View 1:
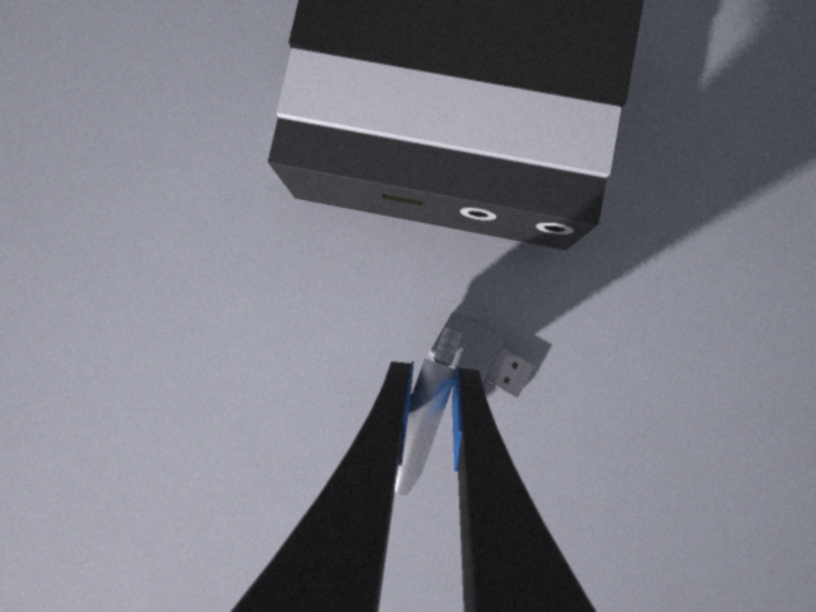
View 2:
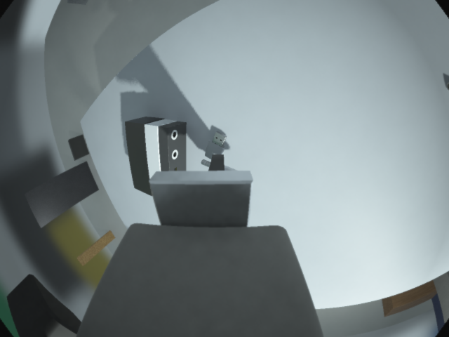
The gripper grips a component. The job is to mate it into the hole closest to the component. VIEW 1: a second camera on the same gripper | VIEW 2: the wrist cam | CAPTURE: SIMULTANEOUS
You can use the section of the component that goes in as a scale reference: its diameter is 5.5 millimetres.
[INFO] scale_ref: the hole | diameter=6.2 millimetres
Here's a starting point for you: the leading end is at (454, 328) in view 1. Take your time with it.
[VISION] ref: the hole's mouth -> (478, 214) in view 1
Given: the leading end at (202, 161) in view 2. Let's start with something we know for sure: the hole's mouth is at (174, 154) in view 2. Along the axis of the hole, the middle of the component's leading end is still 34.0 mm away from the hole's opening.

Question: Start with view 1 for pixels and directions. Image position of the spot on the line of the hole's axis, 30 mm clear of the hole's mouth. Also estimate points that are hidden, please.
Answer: (458, 314)
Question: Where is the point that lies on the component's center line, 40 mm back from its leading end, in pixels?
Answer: (406, 462)
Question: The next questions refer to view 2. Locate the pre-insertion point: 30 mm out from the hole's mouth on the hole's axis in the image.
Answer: (198, 160)
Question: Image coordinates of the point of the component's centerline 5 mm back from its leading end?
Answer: (206, 163)
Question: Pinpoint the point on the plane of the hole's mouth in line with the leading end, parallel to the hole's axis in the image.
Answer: (175, 154)
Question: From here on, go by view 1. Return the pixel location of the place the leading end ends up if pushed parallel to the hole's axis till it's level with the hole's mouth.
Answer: (476, 214)
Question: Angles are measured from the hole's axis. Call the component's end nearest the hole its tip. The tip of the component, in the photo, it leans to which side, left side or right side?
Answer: right
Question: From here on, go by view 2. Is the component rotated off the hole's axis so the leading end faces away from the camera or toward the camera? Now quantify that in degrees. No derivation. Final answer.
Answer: Toward, 4°
